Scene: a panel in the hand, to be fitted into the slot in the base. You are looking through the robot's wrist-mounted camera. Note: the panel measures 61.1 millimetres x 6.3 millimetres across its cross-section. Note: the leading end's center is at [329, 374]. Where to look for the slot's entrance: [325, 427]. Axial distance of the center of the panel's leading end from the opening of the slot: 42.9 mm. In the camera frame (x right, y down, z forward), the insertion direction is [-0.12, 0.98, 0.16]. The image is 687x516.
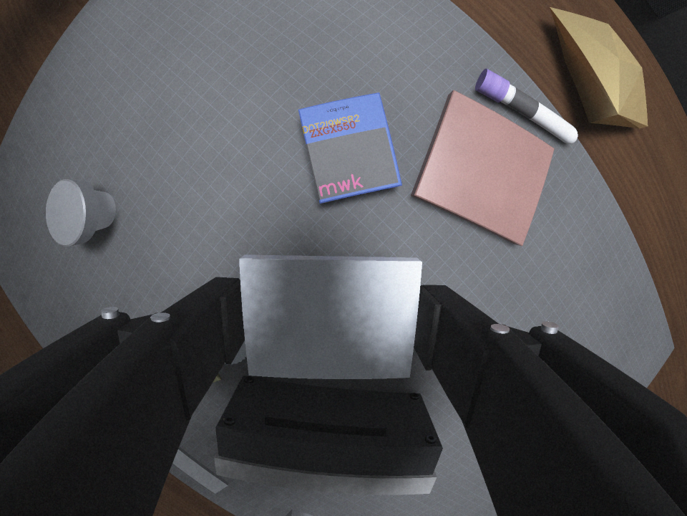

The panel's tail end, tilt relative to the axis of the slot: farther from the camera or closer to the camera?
Closer
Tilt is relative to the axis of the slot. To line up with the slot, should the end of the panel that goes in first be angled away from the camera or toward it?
toward
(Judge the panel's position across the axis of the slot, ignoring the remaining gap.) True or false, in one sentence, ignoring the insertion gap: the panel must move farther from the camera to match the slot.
True, it must move farther from the camera.
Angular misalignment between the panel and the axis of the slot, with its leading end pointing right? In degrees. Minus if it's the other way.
5
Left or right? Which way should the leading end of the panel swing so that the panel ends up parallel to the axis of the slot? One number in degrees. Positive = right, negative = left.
-5
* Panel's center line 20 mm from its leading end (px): [329, 327]
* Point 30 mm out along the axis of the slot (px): [331, 377]
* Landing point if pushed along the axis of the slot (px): [319, 454]
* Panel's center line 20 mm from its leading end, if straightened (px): [335, 327]
